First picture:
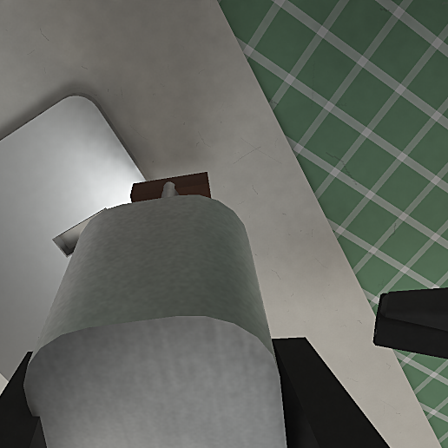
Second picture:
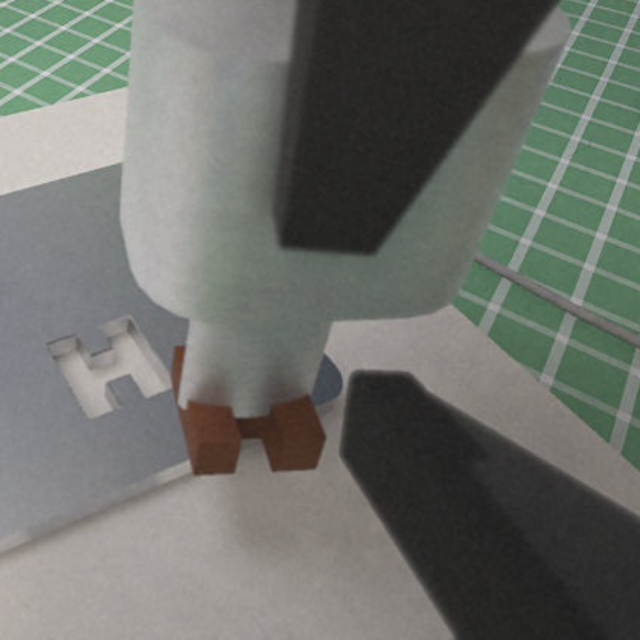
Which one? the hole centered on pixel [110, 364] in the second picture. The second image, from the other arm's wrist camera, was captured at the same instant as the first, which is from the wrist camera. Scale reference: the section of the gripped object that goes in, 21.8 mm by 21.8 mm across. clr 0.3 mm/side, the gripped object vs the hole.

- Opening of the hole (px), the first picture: (97, 248)
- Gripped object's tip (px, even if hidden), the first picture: (176, 210)
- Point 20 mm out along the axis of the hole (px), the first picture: (90, 277)
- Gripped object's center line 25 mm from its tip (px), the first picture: (174, 250)
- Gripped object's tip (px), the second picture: (238, 424)
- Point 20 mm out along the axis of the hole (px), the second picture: (116, 306)
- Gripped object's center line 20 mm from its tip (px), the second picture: (254, 351)
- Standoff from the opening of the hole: 21.5 mm
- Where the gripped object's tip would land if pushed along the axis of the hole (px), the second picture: (220, 485)
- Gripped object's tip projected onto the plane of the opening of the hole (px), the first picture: (174, 184)
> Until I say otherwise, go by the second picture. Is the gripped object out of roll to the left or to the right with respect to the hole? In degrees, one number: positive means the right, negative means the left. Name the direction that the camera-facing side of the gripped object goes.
-21.0
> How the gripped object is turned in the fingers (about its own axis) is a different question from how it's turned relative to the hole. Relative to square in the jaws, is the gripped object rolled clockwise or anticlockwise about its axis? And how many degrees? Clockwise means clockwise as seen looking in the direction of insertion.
8.3° anticlockwise
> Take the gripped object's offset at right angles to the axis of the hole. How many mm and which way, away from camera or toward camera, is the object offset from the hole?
23.8 mm toward the camera.
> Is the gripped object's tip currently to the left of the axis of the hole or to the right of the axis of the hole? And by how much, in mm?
27.9 mm right
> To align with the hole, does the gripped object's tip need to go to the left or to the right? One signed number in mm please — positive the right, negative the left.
-27.9
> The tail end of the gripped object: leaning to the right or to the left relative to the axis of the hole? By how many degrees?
2.0° left
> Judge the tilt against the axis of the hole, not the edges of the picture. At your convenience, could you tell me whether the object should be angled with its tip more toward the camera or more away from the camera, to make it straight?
Away
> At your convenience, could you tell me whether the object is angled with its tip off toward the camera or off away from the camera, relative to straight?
Toward
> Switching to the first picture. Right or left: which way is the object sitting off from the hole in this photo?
right
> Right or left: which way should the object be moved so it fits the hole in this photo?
left
